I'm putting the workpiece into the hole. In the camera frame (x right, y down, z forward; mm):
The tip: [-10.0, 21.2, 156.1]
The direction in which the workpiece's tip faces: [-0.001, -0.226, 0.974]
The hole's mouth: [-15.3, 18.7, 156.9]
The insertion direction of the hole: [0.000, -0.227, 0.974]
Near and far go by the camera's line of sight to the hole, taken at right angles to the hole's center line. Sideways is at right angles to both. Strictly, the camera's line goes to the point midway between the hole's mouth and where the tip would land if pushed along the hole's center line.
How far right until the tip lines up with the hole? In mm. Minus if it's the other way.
-6
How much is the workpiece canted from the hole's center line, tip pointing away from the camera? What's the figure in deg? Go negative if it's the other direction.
0
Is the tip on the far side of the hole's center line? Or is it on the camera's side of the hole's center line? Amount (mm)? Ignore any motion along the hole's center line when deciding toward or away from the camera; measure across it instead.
Far side, 1 mm
